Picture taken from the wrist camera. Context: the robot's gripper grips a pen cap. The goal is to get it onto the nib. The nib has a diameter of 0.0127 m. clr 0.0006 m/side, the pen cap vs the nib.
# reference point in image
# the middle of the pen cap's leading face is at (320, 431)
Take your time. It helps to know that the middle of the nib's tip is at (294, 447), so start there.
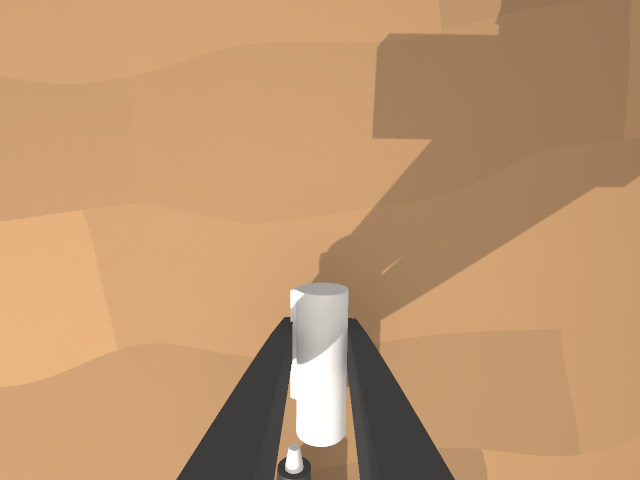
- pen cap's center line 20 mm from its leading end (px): (321, 373)
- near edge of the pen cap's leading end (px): (321, 447)
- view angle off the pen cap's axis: 56°
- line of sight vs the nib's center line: 54°
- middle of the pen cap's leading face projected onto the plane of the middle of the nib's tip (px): (320, 451)
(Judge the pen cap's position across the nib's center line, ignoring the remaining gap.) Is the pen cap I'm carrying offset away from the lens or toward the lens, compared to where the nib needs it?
It's offset toward the lens.
